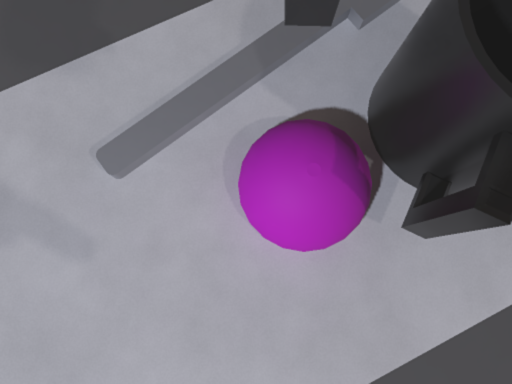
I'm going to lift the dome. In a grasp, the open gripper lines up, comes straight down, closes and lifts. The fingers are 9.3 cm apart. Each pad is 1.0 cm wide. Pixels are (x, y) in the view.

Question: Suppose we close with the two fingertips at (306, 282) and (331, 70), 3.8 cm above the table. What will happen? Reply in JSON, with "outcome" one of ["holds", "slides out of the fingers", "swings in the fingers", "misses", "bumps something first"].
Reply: {"outcome": "misses"}
